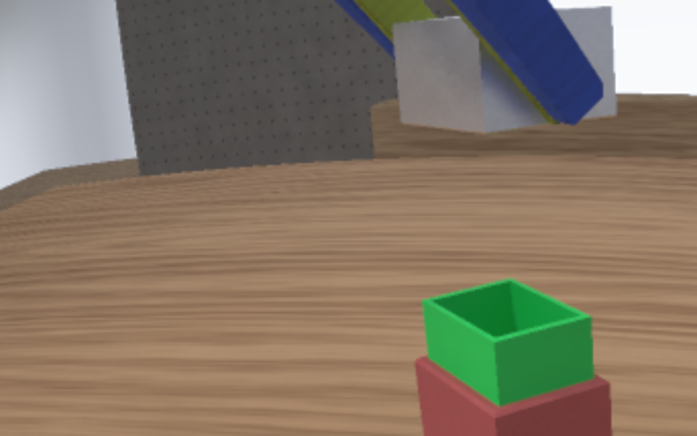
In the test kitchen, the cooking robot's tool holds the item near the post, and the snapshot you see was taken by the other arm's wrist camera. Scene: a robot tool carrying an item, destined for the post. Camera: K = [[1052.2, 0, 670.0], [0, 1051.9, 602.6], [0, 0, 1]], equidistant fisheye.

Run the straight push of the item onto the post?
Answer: No. Swing the item's rear end 2.6° towards the camera, pivoting on its leading end. Shift the item 1.8 mm left and 0.7 mm towards the camera. Then guide it straight on.
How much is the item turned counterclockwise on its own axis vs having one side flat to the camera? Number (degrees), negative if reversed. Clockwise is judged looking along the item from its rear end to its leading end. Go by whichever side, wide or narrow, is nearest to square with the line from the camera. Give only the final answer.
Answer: 27.1
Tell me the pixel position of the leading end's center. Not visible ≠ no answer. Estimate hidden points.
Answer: [503, 119]
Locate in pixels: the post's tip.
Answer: [503, 307]
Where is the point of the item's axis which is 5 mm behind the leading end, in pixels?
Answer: [501, 85]
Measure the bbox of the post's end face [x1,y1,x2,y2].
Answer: [421, 277, 591, 342]
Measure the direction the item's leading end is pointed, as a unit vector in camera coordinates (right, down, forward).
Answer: [0.03, 0.84, 0.55]
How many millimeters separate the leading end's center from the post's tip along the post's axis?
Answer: 28.7 mm
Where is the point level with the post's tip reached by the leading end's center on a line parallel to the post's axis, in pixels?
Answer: [514, 304]
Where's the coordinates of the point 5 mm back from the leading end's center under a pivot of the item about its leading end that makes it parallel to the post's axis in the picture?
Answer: [501, 85]
